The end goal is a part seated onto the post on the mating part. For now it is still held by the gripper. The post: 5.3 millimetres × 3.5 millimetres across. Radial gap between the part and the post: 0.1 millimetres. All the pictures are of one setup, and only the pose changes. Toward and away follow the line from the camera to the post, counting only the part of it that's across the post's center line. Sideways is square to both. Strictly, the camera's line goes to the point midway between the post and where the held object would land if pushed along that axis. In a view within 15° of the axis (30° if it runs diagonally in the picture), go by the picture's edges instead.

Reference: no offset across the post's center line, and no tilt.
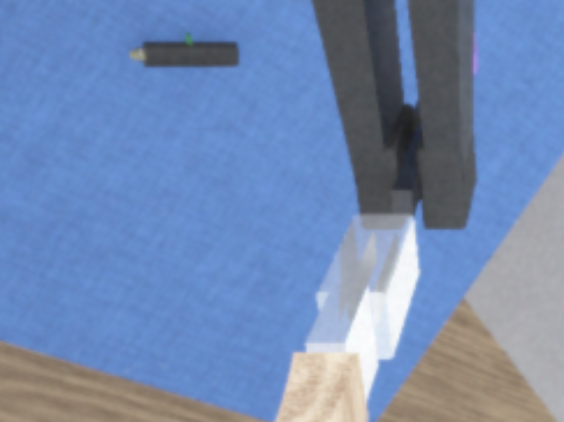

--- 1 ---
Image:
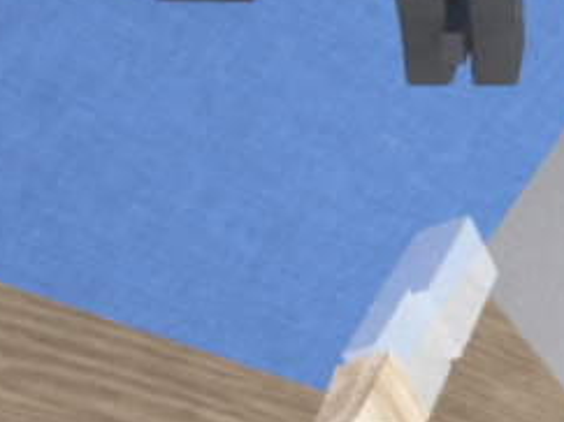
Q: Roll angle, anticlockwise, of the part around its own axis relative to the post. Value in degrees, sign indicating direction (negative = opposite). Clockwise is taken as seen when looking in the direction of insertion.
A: 23

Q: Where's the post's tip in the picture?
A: (453, 49)

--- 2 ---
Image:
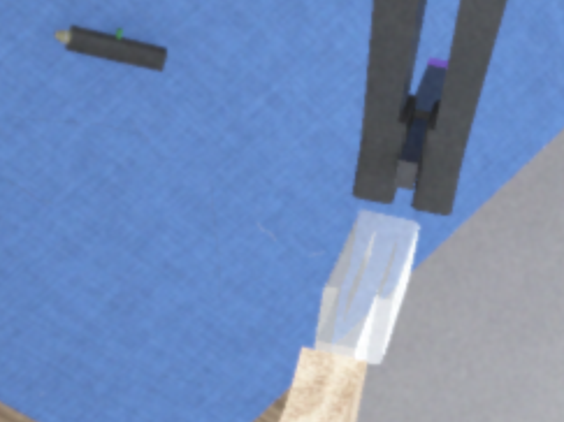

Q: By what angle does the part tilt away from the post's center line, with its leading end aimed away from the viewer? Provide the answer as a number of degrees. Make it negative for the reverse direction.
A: -8

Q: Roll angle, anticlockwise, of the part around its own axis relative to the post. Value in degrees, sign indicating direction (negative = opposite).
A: -1

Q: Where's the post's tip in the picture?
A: (405, 175)

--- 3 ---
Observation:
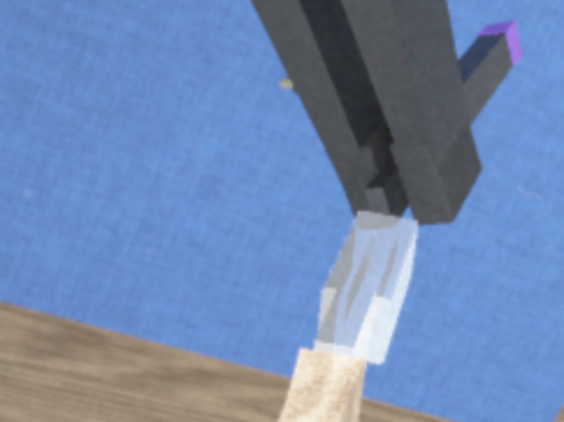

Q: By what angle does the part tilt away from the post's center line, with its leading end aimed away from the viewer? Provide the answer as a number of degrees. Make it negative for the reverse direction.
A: 7

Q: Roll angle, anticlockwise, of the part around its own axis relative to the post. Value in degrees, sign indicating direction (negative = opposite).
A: -22

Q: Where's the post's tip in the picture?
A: (377, 201)

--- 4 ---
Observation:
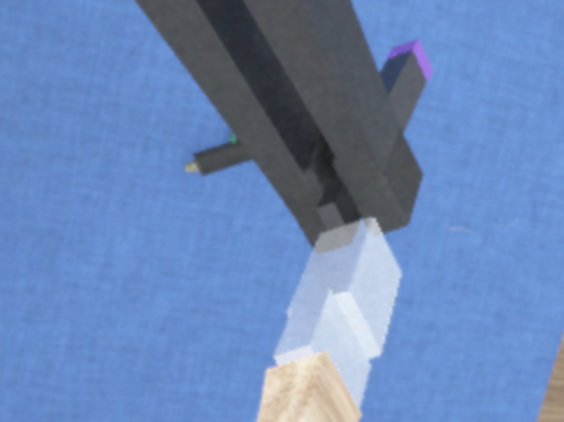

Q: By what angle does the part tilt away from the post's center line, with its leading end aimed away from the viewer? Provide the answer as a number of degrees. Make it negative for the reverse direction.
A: 3

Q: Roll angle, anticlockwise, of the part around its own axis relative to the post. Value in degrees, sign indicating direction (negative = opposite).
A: -1

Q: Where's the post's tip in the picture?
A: (331, 218)

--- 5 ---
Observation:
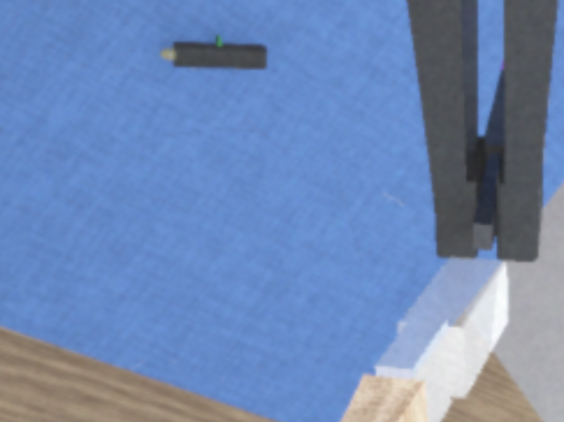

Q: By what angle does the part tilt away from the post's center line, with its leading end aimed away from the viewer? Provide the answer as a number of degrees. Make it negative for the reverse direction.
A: 4

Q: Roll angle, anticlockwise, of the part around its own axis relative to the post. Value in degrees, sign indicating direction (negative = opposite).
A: 3

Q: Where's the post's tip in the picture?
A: (482, 237)

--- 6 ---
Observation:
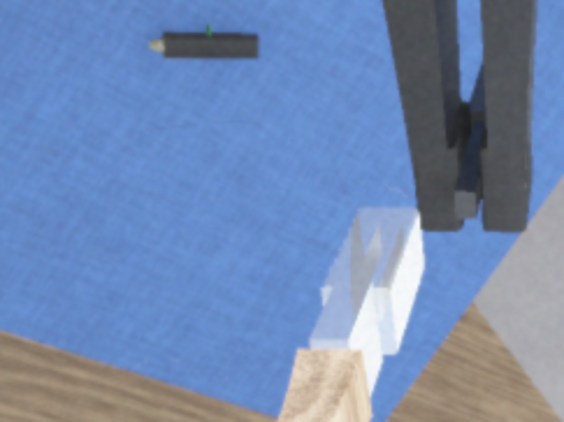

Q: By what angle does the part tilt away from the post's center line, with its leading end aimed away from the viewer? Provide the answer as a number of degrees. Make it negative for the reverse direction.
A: -1

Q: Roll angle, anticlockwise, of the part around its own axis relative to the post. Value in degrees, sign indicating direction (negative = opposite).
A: 1

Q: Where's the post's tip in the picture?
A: (465, 205)

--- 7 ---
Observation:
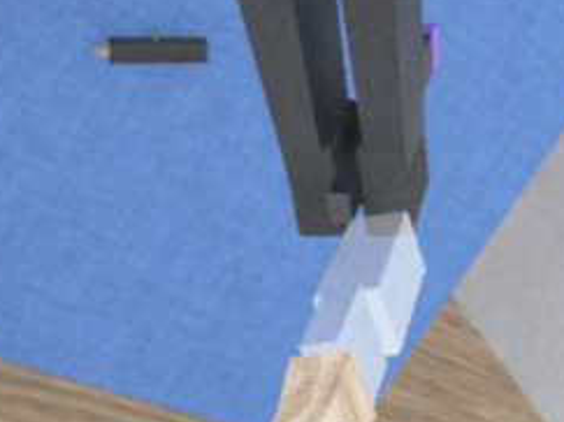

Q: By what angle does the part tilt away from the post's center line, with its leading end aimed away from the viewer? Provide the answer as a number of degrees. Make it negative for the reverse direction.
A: 0

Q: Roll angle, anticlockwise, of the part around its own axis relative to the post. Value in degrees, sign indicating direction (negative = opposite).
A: 10

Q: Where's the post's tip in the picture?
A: (339, 208)
